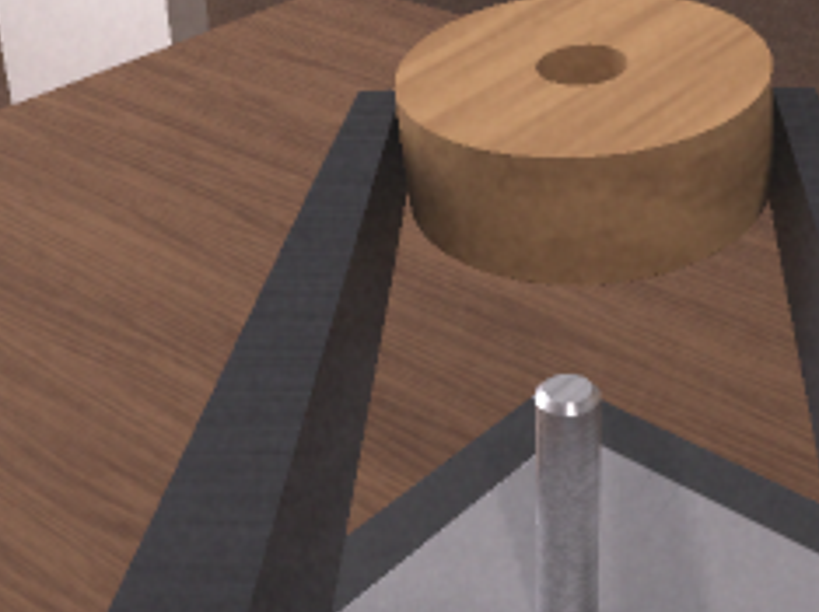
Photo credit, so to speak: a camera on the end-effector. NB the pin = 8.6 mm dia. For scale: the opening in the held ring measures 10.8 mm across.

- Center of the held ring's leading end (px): (590, 182)
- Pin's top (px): (567, 388)
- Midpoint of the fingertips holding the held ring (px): (586, 130)
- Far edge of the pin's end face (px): (567, 373)
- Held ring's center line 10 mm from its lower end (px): (585, 109)
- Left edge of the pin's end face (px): (543, 388)
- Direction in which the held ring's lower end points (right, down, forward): [0.06, 0.89, 0.45]
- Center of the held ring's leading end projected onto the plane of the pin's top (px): (588, 391)
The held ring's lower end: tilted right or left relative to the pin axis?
Right
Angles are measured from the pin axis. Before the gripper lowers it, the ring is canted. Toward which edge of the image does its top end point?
Left
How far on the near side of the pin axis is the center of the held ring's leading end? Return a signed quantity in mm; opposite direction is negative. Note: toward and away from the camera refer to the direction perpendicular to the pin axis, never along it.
0.6
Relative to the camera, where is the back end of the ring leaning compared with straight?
Toward the camera
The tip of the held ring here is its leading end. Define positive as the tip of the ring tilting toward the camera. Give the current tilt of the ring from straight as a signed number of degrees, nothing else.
-3
